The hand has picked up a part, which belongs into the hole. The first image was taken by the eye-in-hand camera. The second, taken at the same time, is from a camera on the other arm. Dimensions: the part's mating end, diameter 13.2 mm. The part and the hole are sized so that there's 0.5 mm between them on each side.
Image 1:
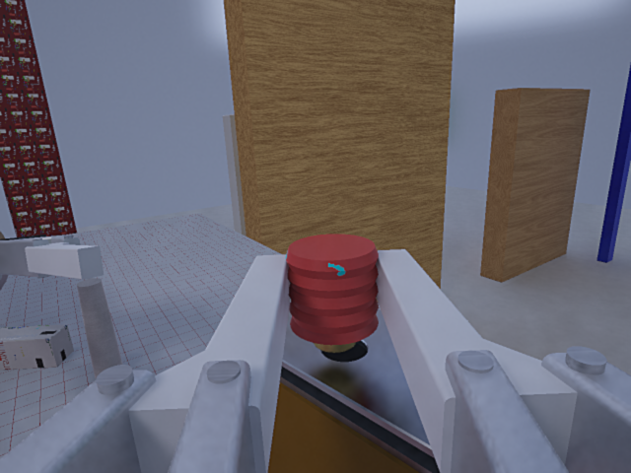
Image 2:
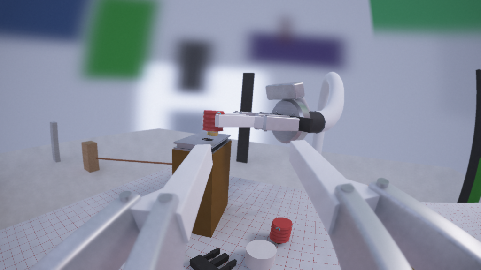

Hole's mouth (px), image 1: [344, 347]
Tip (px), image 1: [334, 340]
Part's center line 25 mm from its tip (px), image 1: [331, 259]
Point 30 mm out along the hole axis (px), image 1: [341, 255]
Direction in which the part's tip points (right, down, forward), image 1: [0.04, 0.96, 0.28]
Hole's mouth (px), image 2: [207, 139]
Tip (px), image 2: [212, 135]
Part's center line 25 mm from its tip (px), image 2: [213, 114]
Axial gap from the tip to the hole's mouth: 5.7 mm
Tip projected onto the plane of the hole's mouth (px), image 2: [212, 139]
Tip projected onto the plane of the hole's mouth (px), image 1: [335, 357]
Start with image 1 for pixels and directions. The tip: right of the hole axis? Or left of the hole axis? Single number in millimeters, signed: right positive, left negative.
-2.8
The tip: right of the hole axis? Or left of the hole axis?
Left
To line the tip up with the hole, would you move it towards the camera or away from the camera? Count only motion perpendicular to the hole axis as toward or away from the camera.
Away
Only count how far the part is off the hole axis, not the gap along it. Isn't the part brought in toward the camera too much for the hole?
Yes
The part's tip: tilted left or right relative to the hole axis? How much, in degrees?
0 degrees
